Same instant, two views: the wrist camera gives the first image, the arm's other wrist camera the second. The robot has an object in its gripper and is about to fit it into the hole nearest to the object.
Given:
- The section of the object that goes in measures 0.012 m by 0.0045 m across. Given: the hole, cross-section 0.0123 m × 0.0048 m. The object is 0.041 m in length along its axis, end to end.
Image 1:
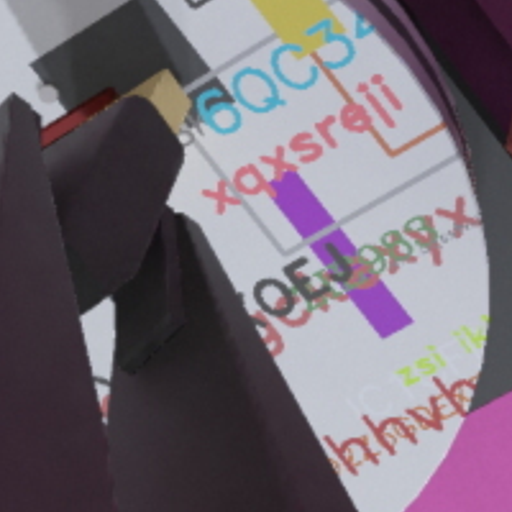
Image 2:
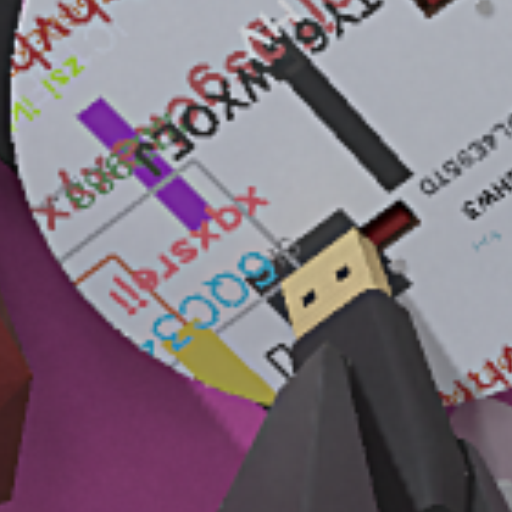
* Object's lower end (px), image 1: (133, 114)
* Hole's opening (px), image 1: (78, 130)
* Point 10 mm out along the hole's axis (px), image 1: (66, 183)
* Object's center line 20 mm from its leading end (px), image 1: (93, 191)
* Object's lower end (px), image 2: (327, 263)
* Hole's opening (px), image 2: (372, 238)
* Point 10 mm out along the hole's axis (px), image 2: (384, 284)
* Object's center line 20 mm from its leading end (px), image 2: (364, 382)
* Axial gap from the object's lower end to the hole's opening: 0.7 mm
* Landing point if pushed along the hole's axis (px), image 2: (326, 260)
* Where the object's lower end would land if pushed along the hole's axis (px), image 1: (134, 111)
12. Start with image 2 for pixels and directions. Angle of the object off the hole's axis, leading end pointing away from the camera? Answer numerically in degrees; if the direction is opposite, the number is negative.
-10.1
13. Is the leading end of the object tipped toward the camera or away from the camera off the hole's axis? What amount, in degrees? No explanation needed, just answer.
10.1° toward
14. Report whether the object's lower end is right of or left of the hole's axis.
Left
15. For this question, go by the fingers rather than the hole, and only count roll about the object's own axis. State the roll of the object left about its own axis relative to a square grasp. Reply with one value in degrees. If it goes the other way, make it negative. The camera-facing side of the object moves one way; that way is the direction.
-12.3
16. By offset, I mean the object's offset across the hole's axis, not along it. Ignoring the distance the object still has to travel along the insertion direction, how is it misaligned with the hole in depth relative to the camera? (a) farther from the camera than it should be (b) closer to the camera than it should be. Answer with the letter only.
a
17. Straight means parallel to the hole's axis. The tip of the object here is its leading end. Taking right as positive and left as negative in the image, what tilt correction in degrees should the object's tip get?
4.3°
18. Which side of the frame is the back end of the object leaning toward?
Right
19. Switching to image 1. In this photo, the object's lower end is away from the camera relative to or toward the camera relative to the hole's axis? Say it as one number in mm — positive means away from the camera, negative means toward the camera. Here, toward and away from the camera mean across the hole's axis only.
-3.6
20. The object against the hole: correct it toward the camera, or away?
away
